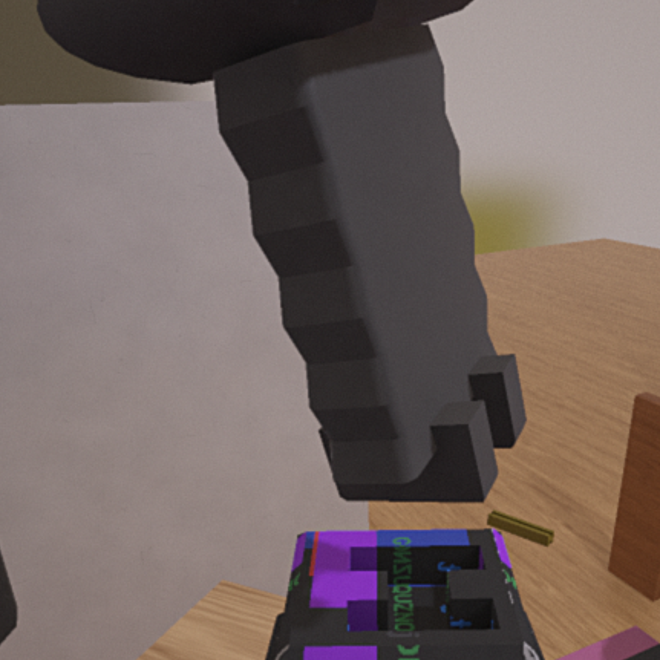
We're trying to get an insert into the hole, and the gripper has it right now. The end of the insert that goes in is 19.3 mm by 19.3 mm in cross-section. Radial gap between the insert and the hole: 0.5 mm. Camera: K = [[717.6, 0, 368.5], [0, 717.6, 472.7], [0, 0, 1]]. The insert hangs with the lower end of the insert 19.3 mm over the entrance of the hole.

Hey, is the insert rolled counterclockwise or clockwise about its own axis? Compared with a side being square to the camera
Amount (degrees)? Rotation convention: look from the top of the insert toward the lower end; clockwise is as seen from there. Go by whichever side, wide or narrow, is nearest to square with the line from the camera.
clockwise, 27°
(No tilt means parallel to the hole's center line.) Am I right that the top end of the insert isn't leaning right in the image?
Yes
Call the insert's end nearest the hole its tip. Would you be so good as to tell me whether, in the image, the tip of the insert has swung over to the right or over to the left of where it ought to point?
It has swung 14° over to the right.
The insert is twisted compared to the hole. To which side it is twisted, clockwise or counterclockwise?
Clockwise
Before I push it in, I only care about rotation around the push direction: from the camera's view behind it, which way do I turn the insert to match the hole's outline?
Counterclockwise
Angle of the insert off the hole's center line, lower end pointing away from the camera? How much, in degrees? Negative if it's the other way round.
2
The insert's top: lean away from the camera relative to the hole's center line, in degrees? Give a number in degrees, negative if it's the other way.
-2
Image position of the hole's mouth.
(418, 584)
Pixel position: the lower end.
(437, 463)
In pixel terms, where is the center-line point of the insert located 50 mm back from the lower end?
(330, 31)
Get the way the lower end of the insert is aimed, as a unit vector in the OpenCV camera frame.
[0.26, 0.86, 0.45]
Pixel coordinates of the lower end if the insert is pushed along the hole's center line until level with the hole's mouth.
(434, 584)
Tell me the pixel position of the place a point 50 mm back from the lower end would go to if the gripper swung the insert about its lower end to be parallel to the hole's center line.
(448, 11)
